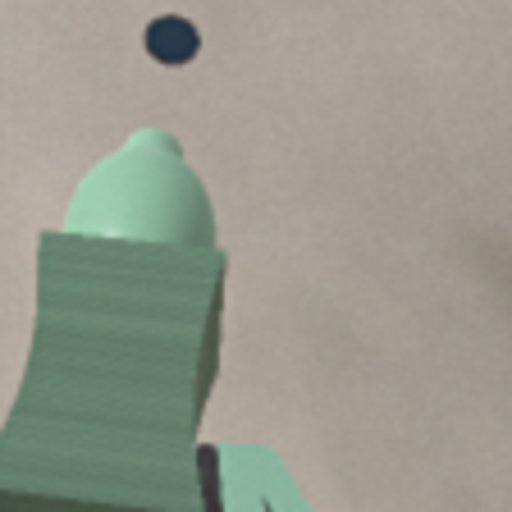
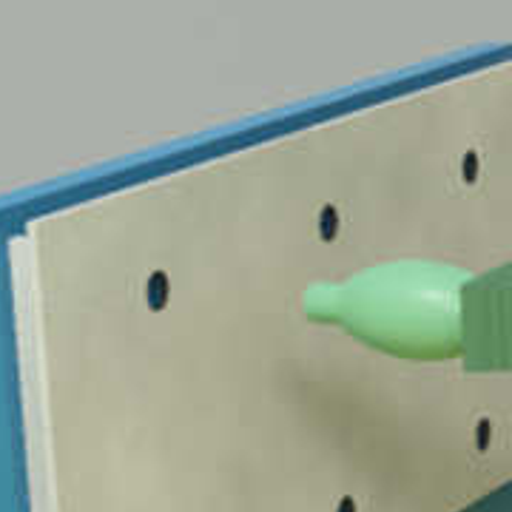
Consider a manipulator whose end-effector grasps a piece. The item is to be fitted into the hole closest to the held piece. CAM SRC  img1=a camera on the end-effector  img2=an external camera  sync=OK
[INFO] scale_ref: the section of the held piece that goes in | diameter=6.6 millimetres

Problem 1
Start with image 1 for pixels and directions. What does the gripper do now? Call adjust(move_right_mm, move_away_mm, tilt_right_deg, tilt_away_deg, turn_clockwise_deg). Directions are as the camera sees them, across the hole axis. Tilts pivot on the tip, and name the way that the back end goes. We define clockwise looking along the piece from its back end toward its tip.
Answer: adjust(0.0, 0.0, 0, 0, 0)
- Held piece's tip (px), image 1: (153, 152)
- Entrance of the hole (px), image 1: (171, 40)
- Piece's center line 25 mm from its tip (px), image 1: (133, 276)
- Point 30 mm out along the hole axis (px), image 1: (152, 156)
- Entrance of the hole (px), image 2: (157, 290)
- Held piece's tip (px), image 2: (313, 302)
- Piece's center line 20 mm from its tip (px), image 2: (430, 311)
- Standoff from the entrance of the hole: 29 mm
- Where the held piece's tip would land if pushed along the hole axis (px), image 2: (157, 290)
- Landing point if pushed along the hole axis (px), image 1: (172, 40)
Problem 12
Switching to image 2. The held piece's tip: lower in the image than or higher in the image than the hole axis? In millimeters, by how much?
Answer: 0 mm
